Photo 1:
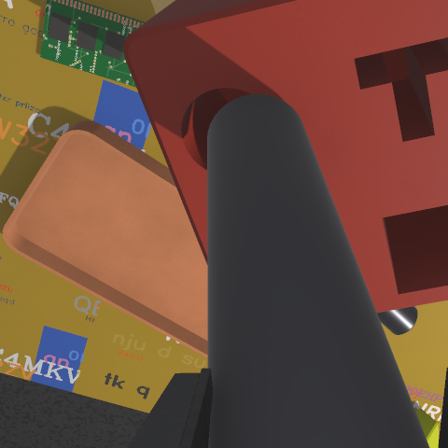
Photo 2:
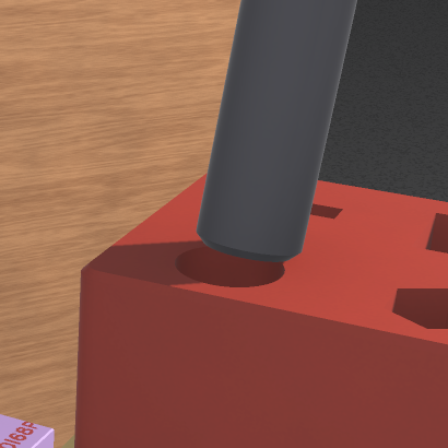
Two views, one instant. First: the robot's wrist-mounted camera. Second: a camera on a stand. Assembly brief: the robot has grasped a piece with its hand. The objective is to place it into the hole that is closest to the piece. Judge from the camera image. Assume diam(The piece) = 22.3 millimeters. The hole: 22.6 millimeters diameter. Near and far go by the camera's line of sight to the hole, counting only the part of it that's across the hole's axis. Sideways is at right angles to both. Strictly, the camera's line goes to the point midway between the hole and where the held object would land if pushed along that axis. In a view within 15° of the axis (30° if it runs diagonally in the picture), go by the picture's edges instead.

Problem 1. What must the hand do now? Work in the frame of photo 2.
Swing the piece's back end 6° to the left and 9° nearer to the camera, pivoting on its tip. Move the piece 3.3 mm to the left and 5.5 mm nearer to the camera. Then push it straight in.
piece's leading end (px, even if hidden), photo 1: [256, 137]
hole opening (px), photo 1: [229, 134]
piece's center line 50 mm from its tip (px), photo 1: [281, 268]
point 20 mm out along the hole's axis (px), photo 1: [214, 172]
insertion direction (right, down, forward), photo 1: [0.00, -0.45, 0.89]
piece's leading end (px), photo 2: [247, 249]
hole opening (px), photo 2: [229, 265]
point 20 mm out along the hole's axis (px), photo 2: [237, 172]
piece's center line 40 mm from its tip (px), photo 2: [286, 56]
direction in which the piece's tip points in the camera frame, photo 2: [-0.16, 0.94, 0.29]
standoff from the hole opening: 1.9 mm
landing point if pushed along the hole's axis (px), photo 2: [246, 257]
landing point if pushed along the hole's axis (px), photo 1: [257, 134]
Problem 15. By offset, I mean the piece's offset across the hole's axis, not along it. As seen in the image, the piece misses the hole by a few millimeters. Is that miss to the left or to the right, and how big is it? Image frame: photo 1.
To the right, 6.0 mm
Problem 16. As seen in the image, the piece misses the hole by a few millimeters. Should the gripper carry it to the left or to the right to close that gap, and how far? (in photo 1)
To the left, 6.0 mm
